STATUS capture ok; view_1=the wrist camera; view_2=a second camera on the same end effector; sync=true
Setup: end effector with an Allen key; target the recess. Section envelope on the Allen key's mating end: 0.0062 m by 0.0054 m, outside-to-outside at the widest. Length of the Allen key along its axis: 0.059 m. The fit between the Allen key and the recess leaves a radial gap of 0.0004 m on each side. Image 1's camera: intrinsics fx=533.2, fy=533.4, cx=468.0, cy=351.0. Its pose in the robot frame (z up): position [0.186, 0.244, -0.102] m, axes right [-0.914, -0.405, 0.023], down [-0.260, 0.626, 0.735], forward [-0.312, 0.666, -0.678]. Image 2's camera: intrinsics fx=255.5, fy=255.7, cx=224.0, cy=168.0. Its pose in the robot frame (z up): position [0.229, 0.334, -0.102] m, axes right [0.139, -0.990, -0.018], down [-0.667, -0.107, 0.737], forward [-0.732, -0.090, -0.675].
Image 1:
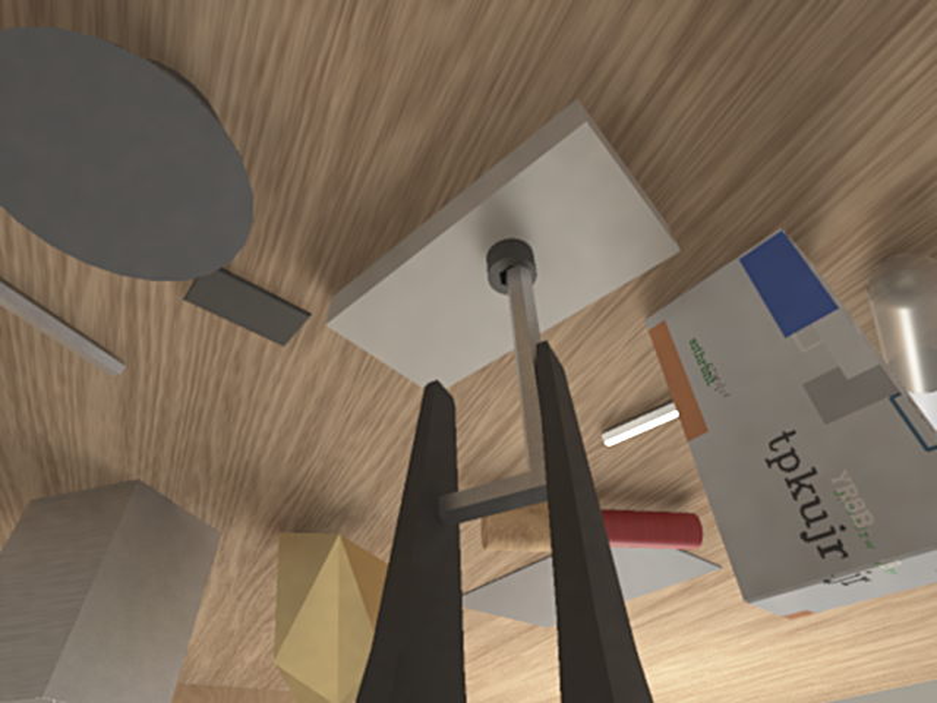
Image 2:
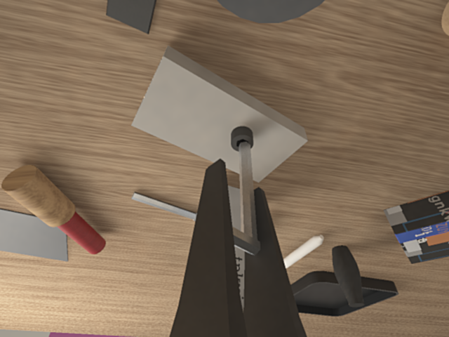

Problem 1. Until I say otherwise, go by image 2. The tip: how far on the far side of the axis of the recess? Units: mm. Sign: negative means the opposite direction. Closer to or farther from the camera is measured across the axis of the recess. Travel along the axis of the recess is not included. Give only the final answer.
1
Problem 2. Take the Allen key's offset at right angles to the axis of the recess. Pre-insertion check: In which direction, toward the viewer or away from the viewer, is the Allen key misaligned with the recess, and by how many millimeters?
Away from the viewer, 1 mm
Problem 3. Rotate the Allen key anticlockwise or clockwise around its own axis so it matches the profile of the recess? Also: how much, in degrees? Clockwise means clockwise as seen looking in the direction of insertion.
anticlockwise, 13°
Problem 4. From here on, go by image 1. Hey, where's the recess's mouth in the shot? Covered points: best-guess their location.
[512, 276]
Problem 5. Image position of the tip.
[518, 274]
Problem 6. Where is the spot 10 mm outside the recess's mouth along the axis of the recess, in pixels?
[515, 304]
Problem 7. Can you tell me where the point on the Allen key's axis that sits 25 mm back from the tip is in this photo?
[528, 350]
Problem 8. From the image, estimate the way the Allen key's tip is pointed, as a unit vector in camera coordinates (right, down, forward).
[-0.02, -0.74, 0.68]
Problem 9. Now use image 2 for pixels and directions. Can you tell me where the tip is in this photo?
[244, 145]
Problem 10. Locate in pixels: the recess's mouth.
[242, 143]
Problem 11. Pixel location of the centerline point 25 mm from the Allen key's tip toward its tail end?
[246, 182]
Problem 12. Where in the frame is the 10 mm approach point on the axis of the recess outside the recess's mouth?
[242, 157]
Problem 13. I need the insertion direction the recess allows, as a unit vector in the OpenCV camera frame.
[0.02, -0.74, 0.68]
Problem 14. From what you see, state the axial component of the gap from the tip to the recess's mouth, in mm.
0 mm
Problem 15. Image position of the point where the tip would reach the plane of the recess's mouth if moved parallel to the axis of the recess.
[244, 145]
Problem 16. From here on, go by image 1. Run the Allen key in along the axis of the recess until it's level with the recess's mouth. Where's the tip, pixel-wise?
[517, 273]
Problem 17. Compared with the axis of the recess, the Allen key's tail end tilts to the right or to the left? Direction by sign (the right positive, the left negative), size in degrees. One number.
0
